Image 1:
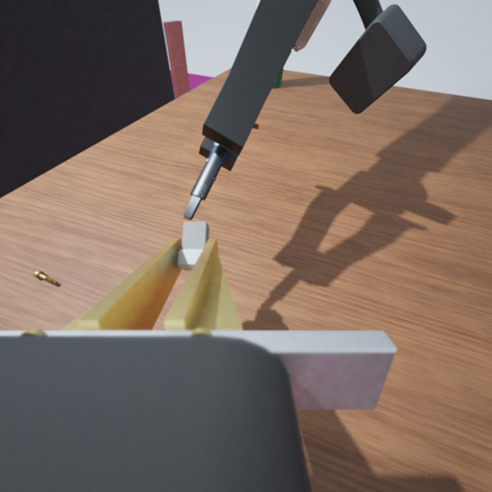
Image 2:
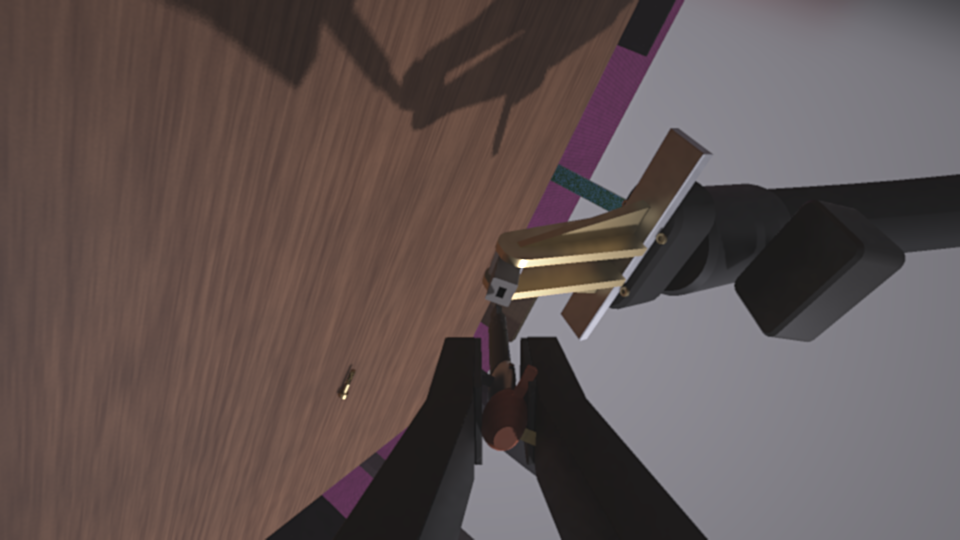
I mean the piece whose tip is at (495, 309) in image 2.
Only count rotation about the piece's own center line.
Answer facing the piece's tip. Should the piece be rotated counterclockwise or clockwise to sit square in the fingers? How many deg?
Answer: 26° clockwise
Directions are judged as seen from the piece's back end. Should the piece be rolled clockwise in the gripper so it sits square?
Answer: no
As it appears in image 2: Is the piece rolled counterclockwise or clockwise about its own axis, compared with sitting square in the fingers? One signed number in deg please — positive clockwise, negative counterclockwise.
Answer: 26
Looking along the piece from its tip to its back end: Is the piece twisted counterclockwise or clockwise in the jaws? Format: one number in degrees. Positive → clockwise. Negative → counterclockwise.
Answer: -26
